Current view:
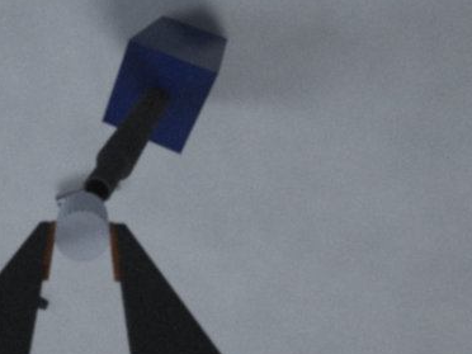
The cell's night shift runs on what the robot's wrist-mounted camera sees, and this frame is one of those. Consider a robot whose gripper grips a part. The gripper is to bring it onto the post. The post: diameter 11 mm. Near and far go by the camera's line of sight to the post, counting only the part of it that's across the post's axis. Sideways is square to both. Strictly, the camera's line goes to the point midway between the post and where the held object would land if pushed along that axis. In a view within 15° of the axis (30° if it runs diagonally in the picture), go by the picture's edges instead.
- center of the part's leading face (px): (82, 215)
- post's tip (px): (97, 190)
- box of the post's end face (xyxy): [82, 176, 111, 203]
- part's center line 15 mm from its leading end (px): (82, 234)
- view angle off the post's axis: 34°
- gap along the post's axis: 17 mm
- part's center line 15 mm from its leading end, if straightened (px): (65, 241)
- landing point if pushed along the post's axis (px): (98, 190)
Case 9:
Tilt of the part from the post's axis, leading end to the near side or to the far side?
far side
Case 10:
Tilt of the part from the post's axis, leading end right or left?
left
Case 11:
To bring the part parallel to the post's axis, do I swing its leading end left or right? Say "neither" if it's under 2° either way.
right
